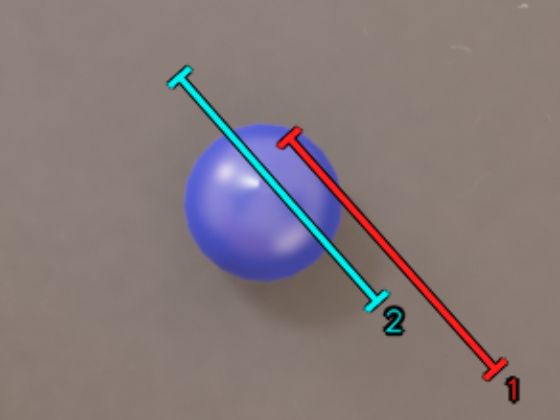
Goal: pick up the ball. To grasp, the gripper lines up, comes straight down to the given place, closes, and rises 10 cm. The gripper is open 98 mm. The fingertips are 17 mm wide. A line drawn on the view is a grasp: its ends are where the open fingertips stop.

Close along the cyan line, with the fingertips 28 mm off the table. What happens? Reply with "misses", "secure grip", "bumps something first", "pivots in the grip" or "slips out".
secure grip
